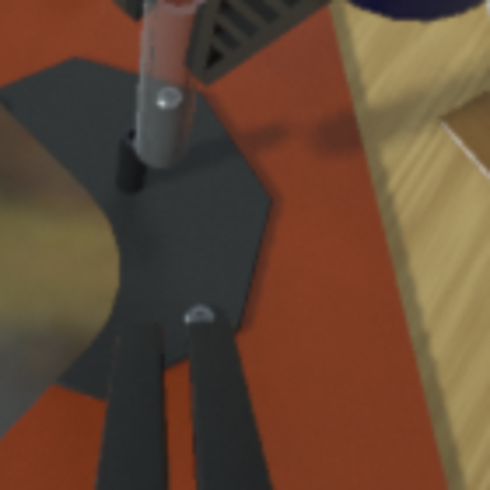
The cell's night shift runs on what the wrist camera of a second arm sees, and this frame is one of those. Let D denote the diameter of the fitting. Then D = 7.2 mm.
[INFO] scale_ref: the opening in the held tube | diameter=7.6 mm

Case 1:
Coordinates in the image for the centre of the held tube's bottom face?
[161, 146]

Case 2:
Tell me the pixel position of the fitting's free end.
[136, 135]

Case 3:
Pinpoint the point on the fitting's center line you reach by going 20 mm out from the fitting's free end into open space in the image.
[142, 87]

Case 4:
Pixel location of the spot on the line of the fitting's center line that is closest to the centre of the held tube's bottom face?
[137, 126]

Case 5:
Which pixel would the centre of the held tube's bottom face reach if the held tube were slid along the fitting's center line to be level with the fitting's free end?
[159, 155]

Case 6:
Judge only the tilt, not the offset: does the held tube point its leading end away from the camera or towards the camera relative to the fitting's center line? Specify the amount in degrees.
towards, 2 degrees

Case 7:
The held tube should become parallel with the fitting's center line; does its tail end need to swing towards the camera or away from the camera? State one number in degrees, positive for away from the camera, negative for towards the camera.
-2

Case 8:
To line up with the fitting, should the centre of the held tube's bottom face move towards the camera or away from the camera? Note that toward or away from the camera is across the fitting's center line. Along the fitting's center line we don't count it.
away

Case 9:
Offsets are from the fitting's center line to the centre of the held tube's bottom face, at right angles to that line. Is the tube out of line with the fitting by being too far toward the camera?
Yes
